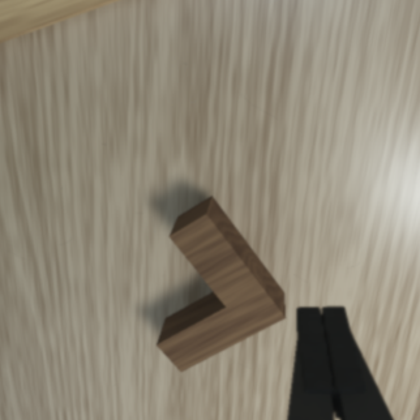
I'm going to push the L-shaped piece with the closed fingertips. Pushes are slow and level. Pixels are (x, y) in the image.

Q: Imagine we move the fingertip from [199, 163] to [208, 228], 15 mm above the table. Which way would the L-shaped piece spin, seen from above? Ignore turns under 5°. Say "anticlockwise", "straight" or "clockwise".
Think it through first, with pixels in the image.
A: In the image, it goes mostly down.
The center of mass is at [221, 291].
The push's line passes through the center of mass.
Pushing down, through the center of mass, slides it with almost no turn.
Answer: straight
